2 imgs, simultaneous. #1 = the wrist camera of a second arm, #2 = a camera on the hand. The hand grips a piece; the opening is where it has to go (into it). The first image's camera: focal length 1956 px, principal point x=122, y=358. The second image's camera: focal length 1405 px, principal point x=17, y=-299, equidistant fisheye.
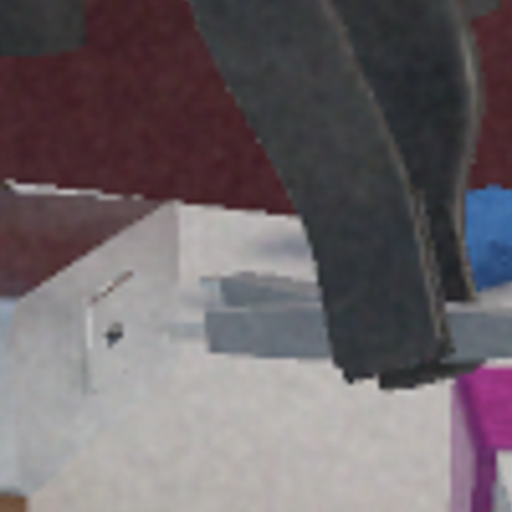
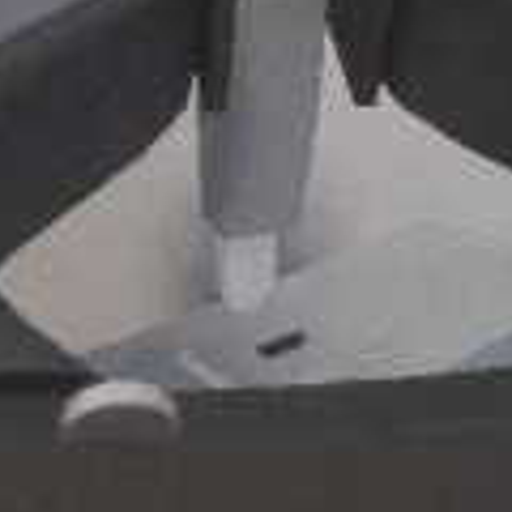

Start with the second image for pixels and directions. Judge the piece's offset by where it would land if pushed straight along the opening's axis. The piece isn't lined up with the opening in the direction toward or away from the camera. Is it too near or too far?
Too near
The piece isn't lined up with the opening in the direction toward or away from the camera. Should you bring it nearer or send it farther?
Farther
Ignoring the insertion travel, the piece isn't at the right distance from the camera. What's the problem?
It's too close to the camera.
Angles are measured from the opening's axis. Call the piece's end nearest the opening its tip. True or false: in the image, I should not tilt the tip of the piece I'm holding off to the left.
True
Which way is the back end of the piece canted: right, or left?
It's canted right.
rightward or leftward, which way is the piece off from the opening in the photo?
leftward
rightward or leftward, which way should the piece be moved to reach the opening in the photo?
rightward
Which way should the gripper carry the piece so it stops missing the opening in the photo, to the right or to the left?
It should carry it to the right.
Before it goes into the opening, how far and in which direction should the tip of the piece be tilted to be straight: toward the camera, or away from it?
2° toward the camera
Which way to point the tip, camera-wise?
Toward the camera.
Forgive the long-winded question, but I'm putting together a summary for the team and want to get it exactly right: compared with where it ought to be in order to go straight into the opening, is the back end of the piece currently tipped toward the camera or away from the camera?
Toward
